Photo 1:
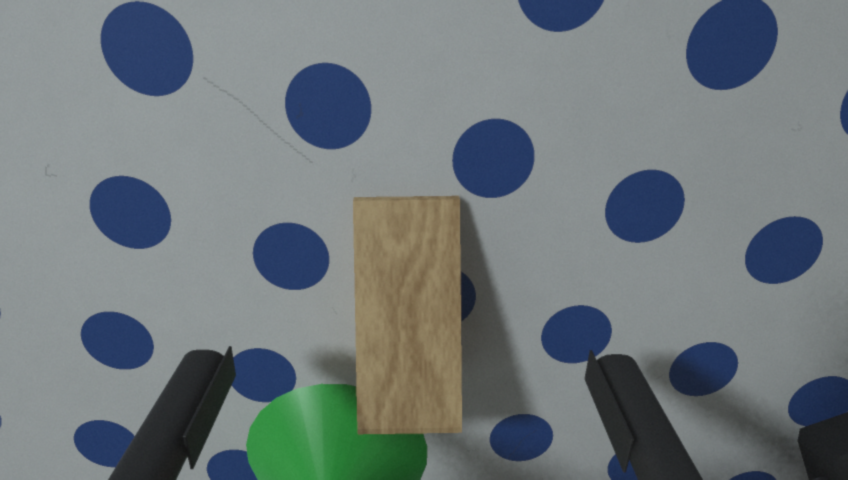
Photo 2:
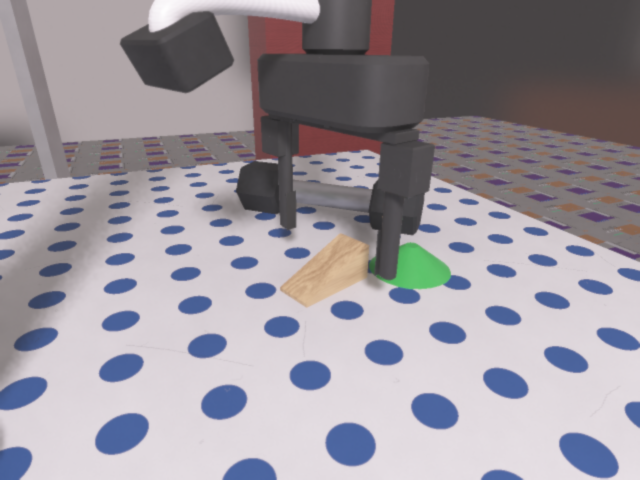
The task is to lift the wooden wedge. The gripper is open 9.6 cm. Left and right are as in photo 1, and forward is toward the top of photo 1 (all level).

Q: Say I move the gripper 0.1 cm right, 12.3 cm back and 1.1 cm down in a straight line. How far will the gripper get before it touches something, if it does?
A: About 9.1 cm
